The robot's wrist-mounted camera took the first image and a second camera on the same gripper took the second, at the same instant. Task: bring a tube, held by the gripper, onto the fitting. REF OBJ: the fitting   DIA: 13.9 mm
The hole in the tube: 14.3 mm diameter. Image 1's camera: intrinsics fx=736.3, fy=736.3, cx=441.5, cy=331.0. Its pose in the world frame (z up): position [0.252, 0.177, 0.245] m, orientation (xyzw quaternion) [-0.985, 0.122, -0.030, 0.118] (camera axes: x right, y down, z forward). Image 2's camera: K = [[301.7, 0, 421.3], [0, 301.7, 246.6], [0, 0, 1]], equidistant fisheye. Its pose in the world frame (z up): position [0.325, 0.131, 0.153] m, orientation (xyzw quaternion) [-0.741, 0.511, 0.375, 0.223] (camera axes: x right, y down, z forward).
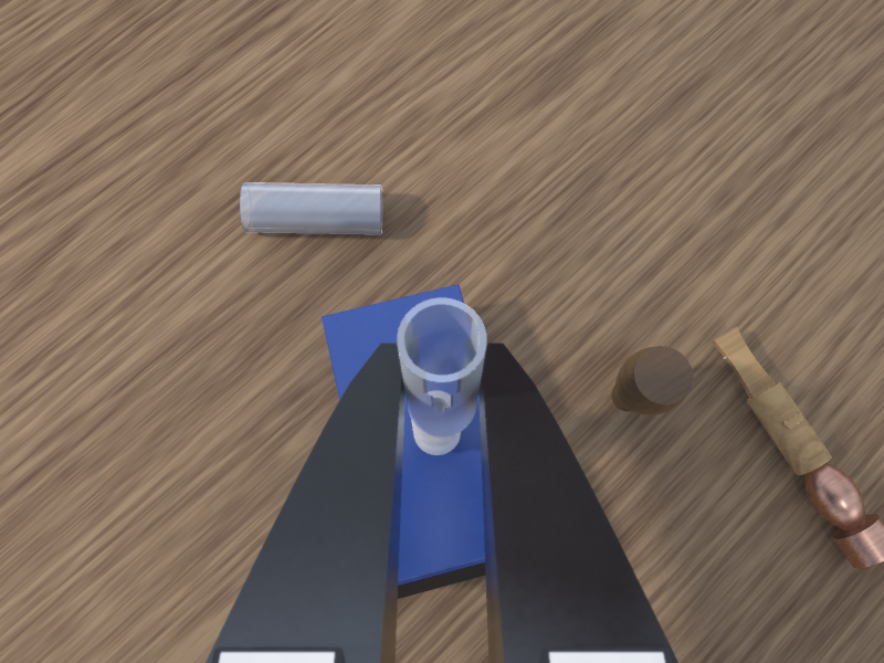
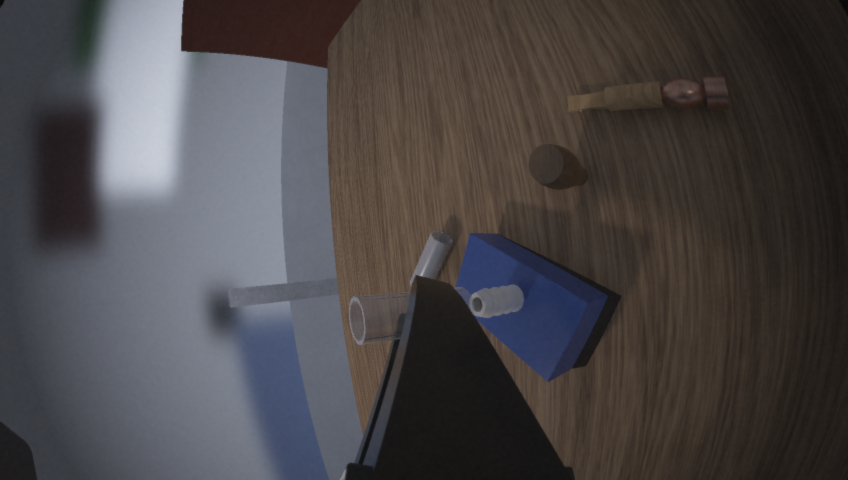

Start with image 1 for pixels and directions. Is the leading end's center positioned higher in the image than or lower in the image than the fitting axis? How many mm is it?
1 mm lower

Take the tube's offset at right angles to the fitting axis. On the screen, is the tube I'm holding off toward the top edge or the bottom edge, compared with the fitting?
bottom

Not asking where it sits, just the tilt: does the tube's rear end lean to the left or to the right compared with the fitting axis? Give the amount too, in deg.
0°
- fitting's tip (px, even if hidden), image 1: (436, 410)
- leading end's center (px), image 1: (441, 403)
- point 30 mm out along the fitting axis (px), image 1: (435, 376)
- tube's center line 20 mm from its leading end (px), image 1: (441, 380)
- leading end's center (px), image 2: (461, 306)
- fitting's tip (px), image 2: (477, 304)
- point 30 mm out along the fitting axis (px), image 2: (420, 313)
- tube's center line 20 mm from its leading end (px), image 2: (421, 312)
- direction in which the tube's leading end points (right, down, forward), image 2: [0.85, -0.01, 0.53]
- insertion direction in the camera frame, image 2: [0.85, -0.01, 0.53]
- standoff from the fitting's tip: 10 mm
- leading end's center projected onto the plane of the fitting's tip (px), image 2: (479, 303)
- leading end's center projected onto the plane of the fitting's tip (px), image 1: (441, 413)
